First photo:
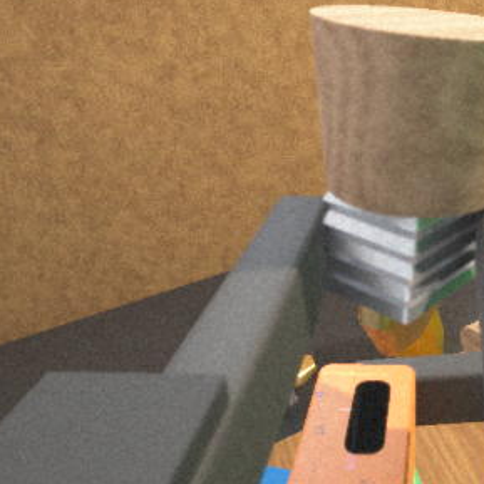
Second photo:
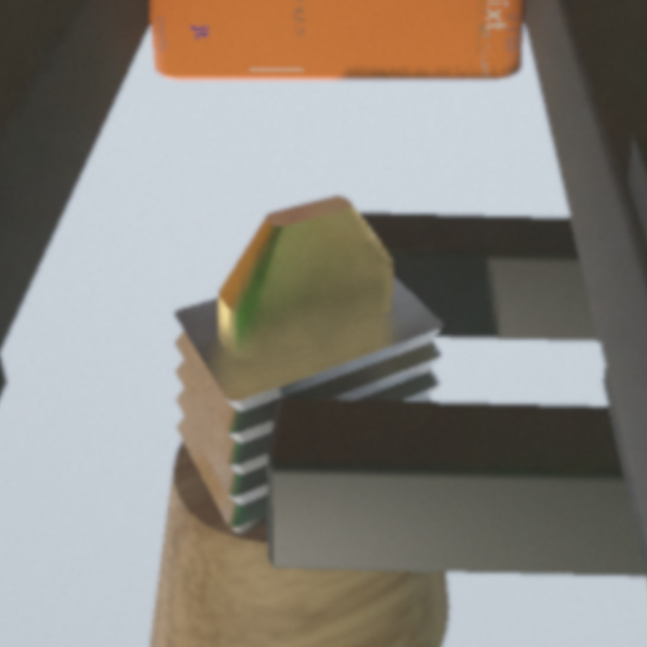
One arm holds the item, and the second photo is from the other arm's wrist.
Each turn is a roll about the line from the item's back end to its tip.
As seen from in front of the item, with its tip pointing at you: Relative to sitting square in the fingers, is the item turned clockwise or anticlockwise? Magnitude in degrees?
Anticlockwise, 31.3°
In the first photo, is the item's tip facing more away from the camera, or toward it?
Away
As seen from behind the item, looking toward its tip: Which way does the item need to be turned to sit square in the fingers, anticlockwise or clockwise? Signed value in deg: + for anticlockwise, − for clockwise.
31.3
